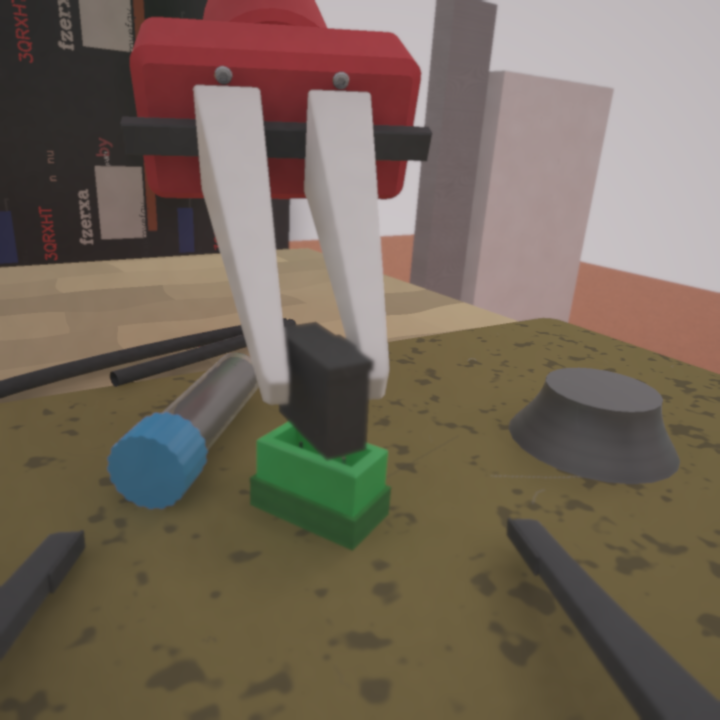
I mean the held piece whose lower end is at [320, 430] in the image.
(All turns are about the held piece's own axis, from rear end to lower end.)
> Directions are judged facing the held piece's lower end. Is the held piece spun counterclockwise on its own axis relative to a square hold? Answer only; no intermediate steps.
no
